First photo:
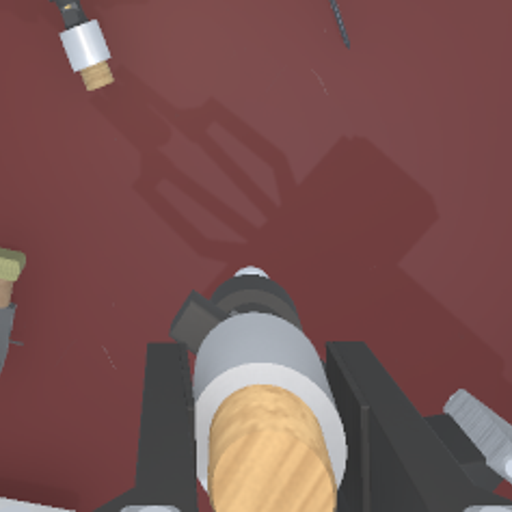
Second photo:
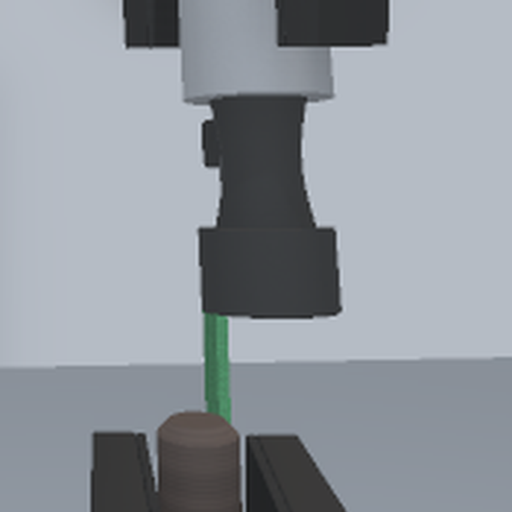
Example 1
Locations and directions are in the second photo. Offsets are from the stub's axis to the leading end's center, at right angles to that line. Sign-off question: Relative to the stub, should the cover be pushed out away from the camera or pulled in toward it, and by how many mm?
In toward the camera, 30.8 mm
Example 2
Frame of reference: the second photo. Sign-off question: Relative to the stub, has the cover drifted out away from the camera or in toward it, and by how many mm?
Out away from the camera, 30.8 mm
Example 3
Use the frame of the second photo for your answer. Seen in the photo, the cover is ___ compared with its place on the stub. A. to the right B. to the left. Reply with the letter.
A
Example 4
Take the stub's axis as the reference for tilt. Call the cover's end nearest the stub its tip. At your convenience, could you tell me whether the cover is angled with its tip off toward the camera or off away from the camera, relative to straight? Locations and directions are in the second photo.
Toward
